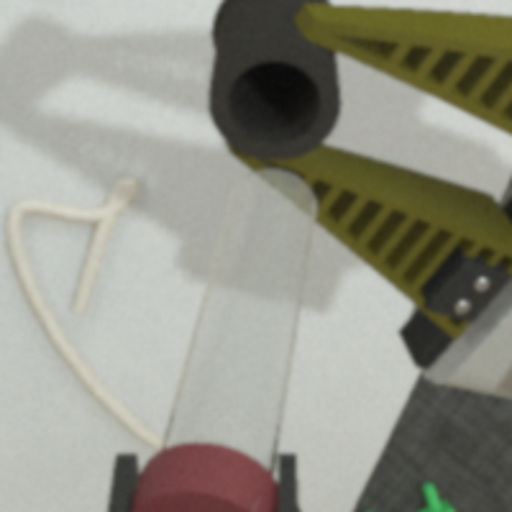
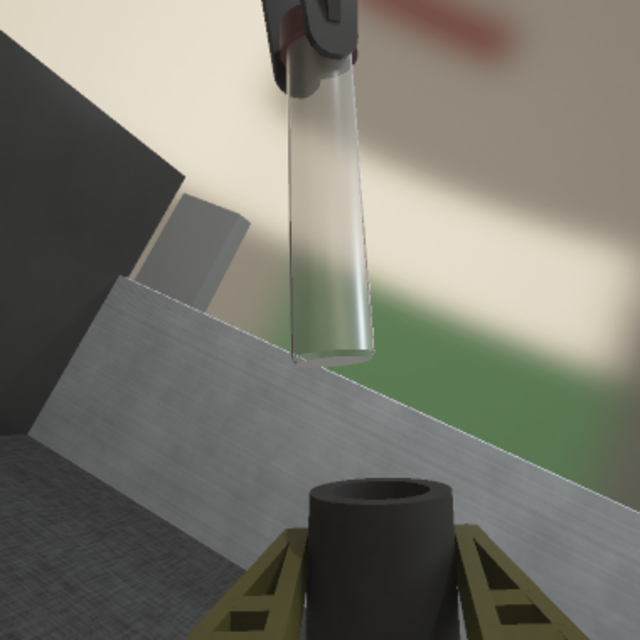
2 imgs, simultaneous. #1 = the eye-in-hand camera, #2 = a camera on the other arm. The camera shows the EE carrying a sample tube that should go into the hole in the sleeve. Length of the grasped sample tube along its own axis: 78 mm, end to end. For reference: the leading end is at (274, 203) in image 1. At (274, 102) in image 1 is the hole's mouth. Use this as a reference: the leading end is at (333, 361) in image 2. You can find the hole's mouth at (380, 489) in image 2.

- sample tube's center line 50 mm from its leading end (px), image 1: (232, 391)
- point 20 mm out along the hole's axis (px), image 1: (273, 151)
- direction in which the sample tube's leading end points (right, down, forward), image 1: [0.15, -0.72, 0.68]
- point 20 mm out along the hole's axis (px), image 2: (379, 370)
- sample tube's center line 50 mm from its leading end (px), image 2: (322, 126)
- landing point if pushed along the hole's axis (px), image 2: (331, 496)
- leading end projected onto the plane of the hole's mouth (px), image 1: (275, 147)
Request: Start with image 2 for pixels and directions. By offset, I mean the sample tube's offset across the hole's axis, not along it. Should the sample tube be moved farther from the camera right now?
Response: Yes
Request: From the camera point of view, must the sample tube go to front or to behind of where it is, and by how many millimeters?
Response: To behind, 5 mm
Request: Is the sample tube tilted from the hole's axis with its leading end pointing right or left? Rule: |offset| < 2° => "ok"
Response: right
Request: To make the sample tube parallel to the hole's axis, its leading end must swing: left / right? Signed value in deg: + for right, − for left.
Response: -3.8
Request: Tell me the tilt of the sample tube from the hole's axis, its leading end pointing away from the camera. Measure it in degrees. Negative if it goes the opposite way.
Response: -4.9
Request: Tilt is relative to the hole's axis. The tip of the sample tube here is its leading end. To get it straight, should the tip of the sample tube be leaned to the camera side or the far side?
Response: Lean it 4.9° to the far side.
